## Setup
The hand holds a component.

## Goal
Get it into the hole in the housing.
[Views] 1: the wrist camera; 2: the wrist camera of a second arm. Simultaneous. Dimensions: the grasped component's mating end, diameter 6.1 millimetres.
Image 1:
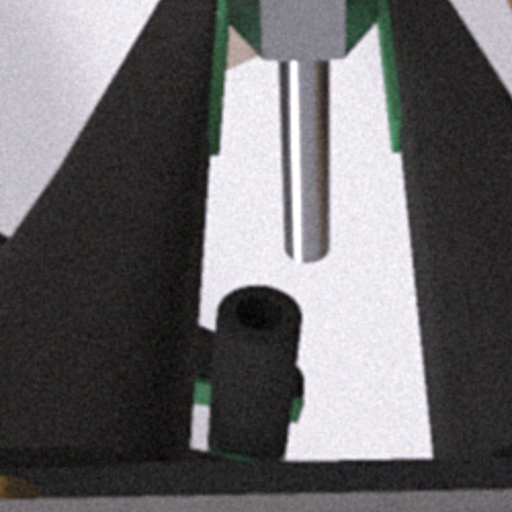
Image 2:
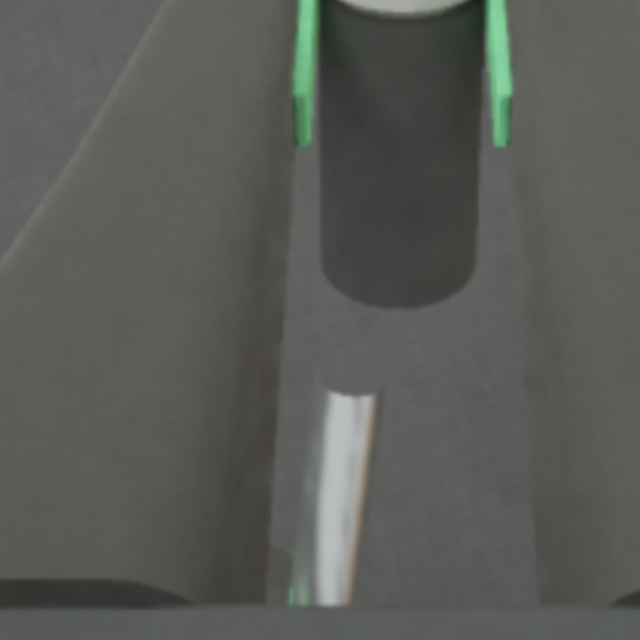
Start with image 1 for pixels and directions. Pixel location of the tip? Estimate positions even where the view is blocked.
x=307, y=246
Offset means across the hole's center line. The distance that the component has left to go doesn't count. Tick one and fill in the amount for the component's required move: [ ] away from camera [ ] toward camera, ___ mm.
Away from camera, 3.7 mm
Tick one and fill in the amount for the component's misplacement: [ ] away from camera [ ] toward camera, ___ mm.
Toward camera, 3.7 mm
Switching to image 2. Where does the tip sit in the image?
x=351, y=375
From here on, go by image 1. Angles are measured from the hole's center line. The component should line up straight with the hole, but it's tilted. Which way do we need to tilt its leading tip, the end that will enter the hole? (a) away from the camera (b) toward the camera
b
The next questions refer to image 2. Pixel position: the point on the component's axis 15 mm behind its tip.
x=333, y=520
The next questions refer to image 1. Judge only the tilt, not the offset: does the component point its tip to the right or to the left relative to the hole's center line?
right
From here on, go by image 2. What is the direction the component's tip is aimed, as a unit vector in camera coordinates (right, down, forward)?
[0.11, -0.94, -0.33]
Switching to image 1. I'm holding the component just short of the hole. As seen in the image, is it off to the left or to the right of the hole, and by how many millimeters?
To the right, 5.3 mm
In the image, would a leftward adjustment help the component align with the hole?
Yes
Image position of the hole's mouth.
x=259, y=312
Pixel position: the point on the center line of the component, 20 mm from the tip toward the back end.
x=305, y=126
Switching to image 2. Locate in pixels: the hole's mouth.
x=398, y=263
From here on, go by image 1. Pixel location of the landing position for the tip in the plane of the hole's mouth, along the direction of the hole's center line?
x=296, y=335
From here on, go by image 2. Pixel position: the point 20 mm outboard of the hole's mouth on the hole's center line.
x=395, y=460
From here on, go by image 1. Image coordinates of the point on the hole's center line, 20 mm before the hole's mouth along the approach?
x=270, y=196
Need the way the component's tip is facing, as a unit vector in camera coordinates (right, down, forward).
[0.01, 0.82, 0.57]
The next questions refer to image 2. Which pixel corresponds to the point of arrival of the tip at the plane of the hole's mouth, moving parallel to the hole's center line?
x=351, y=222
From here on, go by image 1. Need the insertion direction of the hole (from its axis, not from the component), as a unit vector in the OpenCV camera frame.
[-0.09, 0.87, 0.48]
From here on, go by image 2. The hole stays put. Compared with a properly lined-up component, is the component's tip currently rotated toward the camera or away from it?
The tip is rotated 6° away from the camera.
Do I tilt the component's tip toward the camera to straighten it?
Yes.
